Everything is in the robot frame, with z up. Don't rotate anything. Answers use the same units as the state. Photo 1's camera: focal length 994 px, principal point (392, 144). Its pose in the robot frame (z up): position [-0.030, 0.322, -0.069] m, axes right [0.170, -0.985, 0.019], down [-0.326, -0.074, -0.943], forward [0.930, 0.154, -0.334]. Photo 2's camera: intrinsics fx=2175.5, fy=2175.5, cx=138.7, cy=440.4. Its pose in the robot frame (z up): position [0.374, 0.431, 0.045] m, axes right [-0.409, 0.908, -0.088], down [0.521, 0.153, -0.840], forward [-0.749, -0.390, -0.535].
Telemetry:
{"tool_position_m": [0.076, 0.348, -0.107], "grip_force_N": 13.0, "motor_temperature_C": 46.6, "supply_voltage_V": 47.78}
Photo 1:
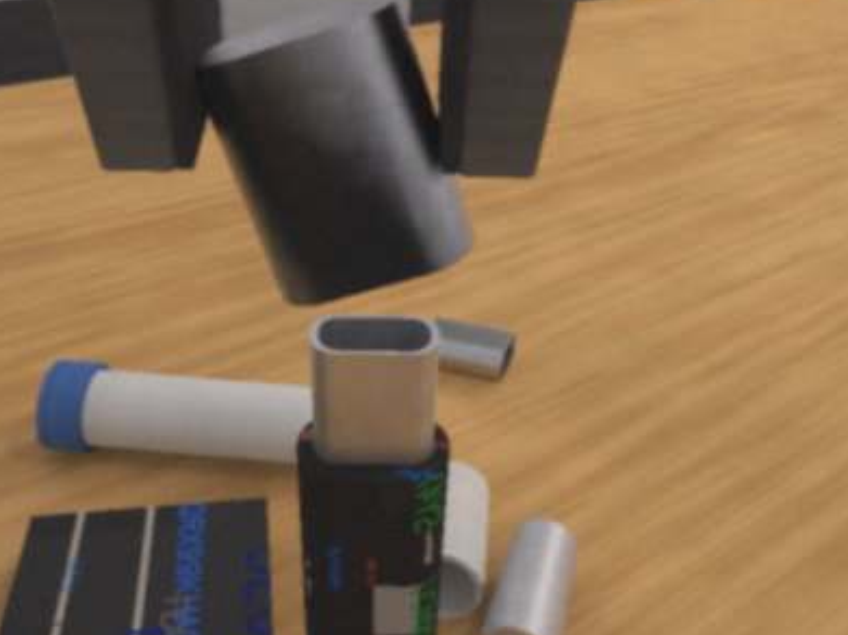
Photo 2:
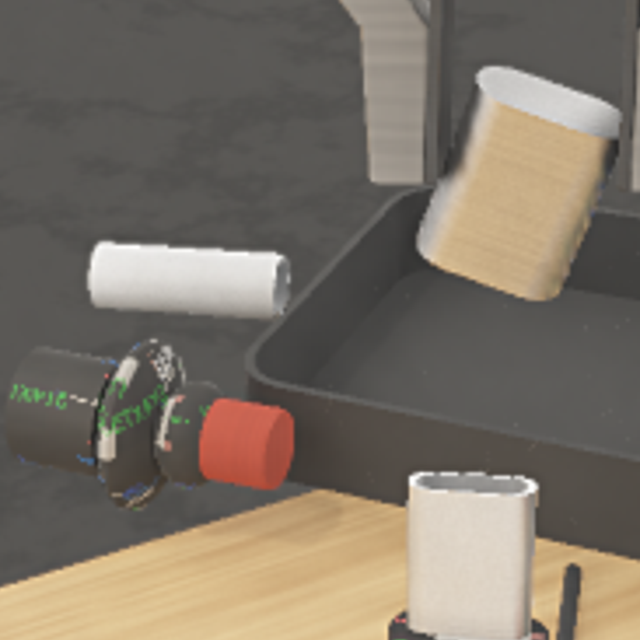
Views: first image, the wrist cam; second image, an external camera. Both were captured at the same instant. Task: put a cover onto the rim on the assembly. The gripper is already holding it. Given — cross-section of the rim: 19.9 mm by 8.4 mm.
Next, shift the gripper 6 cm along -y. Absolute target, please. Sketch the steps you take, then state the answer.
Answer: Now at [0.076, 0.348, -0.107]
Move by [0.000, -0.060, 0.000]
x: 0.076 + 0.000 = 0.076
y: 0.348 - 0.060 = 0.288
z: -0.107 + 0.000 = -0.107
Final answer: [0.076, 0.288, -0.107]

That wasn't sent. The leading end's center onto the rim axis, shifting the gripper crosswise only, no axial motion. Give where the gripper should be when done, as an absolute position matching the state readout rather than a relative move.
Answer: [0.095, 0.352, -0.102]
